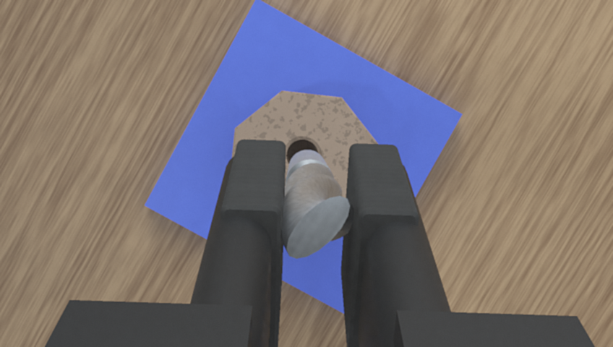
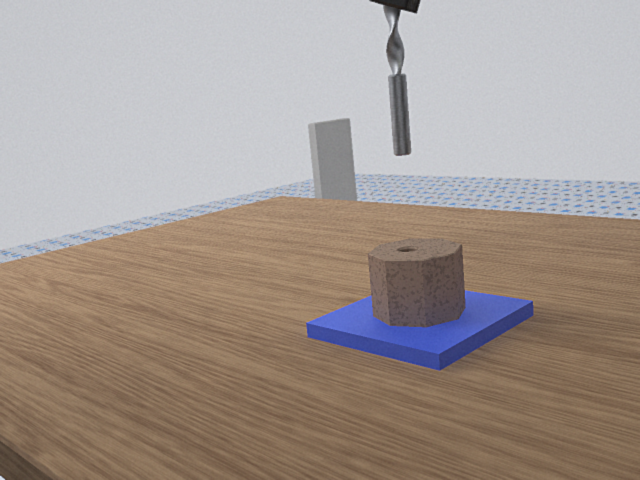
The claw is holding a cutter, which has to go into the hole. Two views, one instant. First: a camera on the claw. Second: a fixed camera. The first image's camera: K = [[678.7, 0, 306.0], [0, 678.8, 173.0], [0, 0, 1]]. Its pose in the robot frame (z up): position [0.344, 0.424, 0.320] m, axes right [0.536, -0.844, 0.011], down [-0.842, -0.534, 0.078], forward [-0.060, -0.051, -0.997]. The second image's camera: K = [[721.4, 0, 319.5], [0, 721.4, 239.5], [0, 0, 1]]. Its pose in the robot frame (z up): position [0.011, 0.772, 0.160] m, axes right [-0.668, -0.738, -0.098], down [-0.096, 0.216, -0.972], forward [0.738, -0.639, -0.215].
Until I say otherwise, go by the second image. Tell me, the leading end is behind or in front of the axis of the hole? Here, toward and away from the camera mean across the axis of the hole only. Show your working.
Leading end at (402, 154), hole at (408, 248)
Gap along the axis ≈ 63.9 mm
Pushed straight in, it lands at (409, 248)
Its miss has a component of 0.4 px away from the viewer
Scale that way ≈ 0.35 px/mm
Offset = 0.4 / 0.35 = 1.1 mm
So: behind
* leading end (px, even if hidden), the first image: (307, 168)
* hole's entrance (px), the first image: (302, 155)
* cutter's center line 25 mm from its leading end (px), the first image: (308, 174)
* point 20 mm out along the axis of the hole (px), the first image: (302, 158)
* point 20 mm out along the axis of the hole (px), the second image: (406, 220)
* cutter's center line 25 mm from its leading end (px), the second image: (399, 116)
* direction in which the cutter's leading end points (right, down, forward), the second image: [0.10, 0.97, 0.21]
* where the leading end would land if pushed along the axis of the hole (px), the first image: (305, 157)

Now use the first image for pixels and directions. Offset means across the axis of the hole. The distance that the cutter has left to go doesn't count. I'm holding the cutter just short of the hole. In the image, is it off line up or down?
down

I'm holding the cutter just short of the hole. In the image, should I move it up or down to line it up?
up
